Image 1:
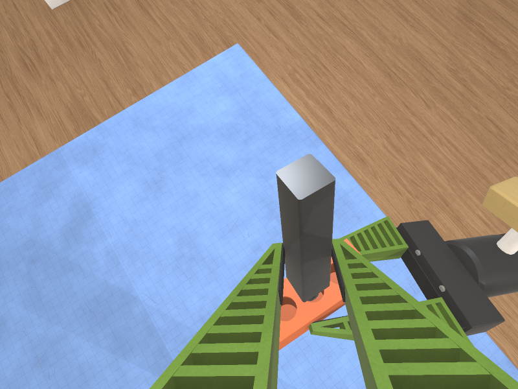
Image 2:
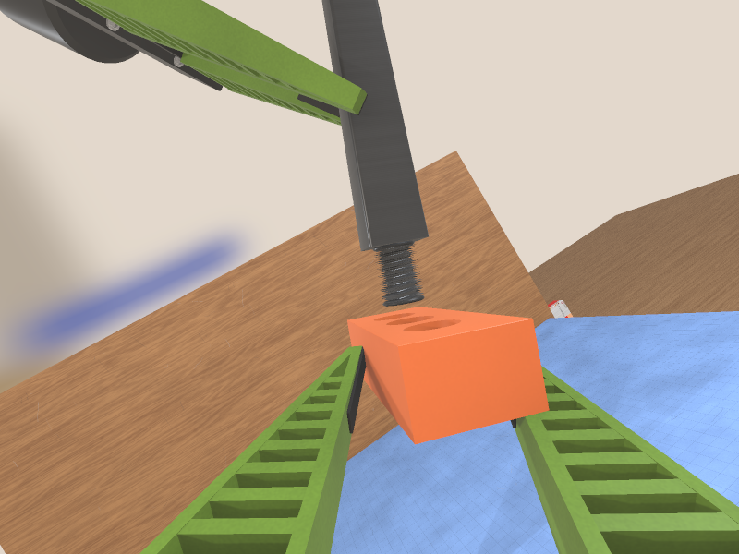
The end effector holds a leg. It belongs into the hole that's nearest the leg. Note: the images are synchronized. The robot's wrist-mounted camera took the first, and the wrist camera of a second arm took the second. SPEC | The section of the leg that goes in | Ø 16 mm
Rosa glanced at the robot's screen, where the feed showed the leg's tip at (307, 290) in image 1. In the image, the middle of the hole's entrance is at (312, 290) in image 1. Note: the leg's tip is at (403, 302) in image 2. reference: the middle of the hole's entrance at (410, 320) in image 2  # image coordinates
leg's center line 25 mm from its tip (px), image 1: (307, 278)
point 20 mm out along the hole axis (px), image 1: (311, 281)
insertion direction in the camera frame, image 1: [0.17, 0.58, 0.80]
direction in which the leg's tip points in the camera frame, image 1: [0.14, 0.58, 0.80]
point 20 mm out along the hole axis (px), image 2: (400, 265)
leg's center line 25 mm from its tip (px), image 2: (391, 234)
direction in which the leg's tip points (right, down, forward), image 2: [0.18, 0.98, 0.02]
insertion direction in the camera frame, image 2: [0.17, 0.99, -0.01]
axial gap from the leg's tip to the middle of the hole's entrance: 6.5 mm
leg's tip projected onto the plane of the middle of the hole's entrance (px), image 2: (407, 319)
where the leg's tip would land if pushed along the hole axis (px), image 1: (308, 293)

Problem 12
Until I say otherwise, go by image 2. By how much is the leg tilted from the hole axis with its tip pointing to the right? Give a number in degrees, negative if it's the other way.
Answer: 1

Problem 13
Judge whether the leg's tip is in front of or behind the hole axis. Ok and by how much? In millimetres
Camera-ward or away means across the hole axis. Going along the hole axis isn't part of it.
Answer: 3.5 mm behind

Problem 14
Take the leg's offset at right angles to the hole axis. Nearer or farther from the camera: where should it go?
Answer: nearer

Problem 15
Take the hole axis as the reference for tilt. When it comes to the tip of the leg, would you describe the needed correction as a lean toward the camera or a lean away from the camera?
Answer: Toward

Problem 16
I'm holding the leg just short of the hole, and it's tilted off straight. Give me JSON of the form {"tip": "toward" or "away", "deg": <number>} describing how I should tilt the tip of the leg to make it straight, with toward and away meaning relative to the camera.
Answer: {"tip": "toward", "deg": 2}

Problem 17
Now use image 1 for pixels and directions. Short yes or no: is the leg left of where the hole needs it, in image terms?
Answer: Yes

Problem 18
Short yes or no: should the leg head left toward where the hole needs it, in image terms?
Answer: No

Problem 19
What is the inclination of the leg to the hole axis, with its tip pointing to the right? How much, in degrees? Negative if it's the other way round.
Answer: -2
